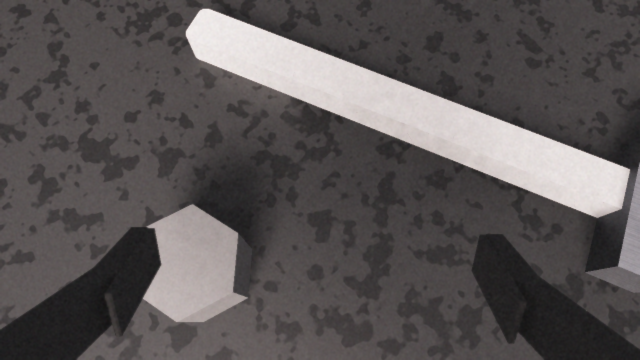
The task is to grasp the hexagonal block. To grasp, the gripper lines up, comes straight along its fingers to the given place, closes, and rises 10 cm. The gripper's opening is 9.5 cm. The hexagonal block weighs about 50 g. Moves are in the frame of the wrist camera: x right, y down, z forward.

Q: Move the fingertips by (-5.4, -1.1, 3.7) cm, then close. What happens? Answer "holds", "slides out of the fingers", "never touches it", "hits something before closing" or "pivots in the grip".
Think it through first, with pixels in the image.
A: Open fingertips: (56, 203) and (301, 207)
Their height above the table: 5.0 cm
Way in: clear.
Between the pads: nothing. They close 0.8 cm to the side of it.
Answer: never touches it

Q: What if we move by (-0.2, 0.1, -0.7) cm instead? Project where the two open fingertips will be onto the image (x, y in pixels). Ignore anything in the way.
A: (143, 252) and (477, 258)

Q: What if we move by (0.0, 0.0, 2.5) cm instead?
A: (185, 235) and (449, 240)

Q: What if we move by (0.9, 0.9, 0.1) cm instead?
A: (189, 276) and (504, 282)

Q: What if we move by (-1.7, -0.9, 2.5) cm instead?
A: (138, 209) and (402, 214)
